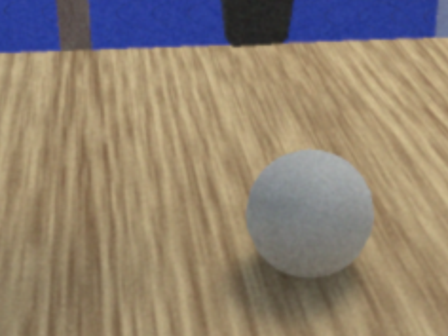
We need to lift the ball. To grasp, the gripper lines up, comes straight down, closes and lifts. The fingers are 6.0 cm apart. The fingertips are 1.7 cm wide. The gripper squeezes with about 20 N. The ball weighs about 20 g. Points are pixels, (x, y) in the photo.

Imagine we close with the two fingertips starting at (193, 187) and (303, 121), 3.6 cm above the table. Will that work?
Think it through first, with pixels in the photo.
Way in: clear.
Between the pads: nothing. They close 0.1 cm short of it.
Answer: No.
